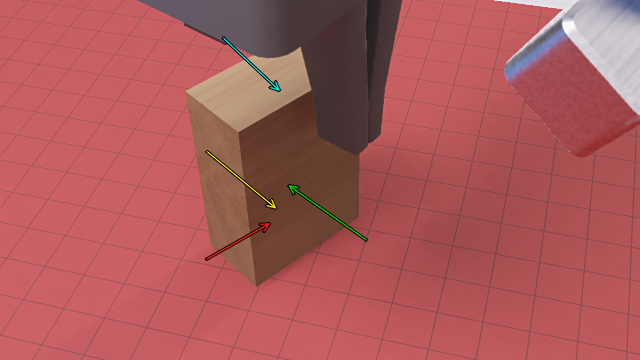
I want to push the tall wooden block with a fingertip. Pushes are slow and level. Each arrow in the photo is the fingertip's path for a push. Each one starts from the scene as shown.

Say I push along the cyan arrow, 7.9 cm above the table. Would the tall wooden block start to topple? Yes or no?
Yes

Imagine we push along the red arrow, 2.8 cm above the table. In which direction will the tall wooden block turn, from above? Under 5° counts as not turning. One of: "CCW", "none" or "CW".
CCW
